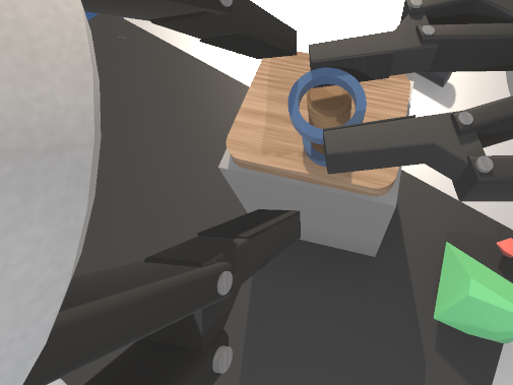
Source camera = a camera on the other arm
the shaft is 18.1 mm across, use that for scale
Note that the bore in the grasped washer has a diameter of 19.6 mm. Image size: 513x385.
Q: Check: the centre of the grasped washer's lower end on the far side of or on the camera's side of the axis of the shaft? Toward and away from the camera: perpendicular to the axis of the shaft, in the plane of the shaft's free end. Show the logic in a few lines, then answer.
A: Lower end at [327, 108], shaft at [329, 94]
Gap along the axis ≈ 11.7 mm
Pushed straight on, it lands at [327, 125]
Its miss has a component of 30.5 px towards the camera
Scale that way ≈ 2.22 px/mm
Offset = 30.5 / 2.22 = 13.7 mm
=> Camera's side
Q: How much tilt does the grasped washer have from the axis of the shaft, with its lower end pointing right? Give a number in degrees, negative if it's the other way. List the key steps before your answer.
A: Lower end at [327, 108]
10 mm back along its center line: [327, 96]
If it were straight, that would be at [326, 92]
The difference has a component of 0.7 px right
At about 3.08 px/mm, that's 0.7 / 3.08 = 0.2 mm
Its upper end leans asin(0.2 / 10) = 1° that way, so its lower end points left
=> -1
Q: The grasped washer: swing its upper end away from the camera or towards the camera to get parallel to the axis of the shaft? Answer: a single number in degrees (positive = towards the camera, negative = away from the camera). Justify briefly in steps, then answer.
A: Lower end at [327, 108]
10 mm back along its center line: [327, 96]
If it were straight, that would be at [326, 92]
The difference has a component of 3.8 px towards the camera
At about 2.55 px/mm, that's 3.8 / 2.55 = 1.5 mm
Its upper end leans asin(1.5 / 10) = 9° that way, so its lower end points away from the camera
=> -9
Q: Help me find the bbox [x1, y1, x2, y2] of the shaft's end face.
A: [310, 79, 347, 110]
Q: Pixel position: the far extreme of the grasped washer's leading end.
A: [326, 75]
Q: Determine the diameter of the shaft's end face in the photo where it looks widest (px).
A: 37 px
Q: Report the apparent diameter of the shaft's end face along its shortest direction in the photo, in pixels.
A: 31 px
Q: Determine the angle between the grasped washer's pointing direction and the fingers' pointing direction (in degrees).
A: 90°
